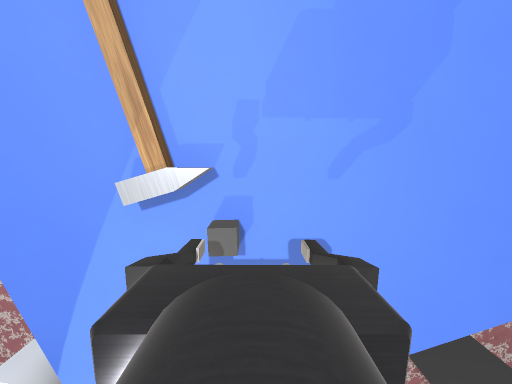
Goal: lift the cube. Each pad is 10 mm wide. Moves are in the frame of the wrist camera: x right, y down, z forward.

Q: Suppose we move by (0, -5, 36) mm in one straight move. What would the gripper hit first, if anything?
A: The cube
